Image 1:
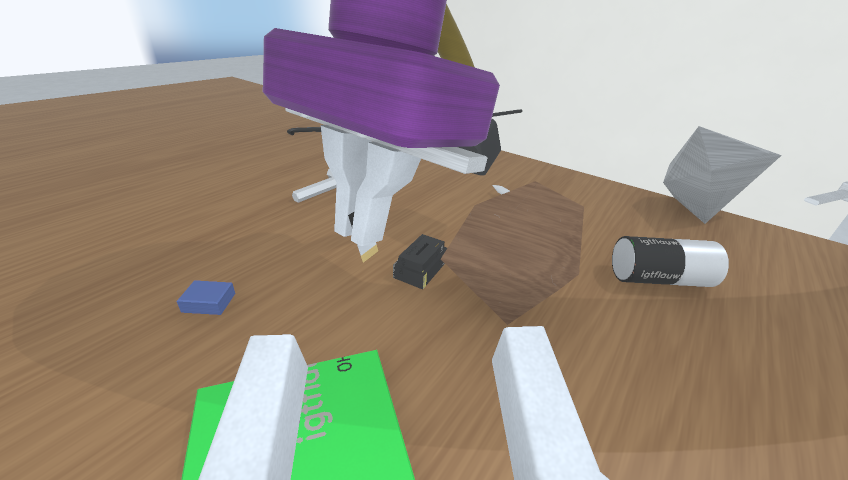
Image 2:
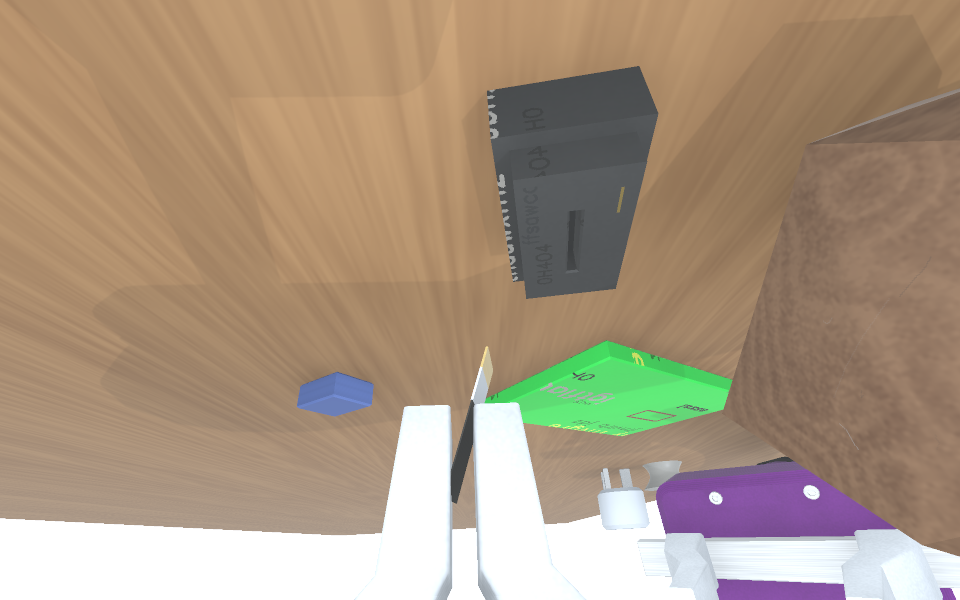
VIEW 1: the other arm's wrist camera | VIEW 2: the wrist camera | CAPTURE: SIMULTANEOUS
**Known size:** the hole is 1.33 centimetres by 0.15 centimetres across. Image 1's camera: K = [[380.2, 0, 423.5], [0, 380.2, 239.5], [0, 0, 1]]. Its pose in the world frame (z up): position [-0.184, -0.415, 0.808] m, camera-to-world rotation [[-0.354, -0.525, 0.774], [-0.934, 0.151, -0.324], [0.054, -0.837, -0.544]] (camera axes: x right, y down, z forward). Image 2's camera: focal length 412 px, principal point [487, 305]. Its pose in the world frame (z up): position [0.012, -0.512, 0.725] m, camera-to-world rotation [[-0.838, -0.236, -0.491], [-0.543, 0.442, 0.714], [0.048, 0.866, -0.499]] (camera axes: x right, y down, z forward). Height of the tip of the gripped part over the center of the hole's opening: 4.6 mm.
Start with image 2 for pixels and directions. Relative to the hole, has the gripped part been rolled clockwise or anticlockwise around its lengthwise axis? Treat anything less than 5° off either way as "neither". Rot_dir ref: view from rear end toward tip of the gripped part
neither
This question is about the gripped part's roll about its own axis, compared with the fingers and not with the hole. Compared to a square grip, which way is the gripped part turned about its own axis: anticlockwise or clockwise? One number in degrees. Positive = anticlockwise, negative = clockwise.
8
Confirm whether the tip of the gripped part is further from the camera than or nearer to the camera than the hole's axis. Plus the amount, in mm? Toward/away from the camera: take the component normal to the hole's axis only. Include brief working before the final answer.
Image 2: tip at [489, 359], hole at [573, 244]
Image 1: tip at [370, 256], hole at [422, 248]
Let g be the gap along the axis, d the offset away from image 2's camera, and s the offset to the right in image 2
s ≈ -15.4 mm
In image 2 it looks 18.0 mm out along the axis: 0.8 g + 0.59 d + 0.1 s = 18.0
In image 1 it looks -5.7 mm out along the axis: 0.83 g - 0.5 d - 0.26 s = -5.7
Solving: g = 4.5 mm, d = 27.0 mm
So: Further, 27.0 mm
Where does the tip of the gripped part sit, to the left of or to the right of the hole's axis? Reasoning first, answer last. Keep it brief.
Tip at [489, 359], hole at [573, 244]
Gap along the axis ≈ 4.6 mm
Pushed straight in, it lands at [488, 337]
Its miss has a component of 91.8 px to the left
Scale that way ≈ 5.95 px/mm
Offset = 91.8 / 5.95 = 15.4 mm
So: Left
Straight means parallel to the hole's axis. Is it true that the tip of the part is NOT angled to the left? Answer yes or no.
yes
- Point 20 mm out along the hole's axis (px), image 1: [424, 217]
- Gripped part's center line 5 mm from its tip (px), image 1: [368, 247]
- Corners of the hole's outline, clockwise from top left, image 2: [570, 212], [582, 211], [577, 271], [567, 272]
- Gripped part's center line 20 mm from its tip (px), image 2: [460, 465]
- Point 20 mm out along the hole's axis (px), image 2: [600, 382]
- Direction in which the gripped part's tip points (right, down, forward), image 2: [0.26, -0.85, 0.45]
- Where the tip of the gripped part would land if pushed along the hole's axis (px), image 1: [371, 263]
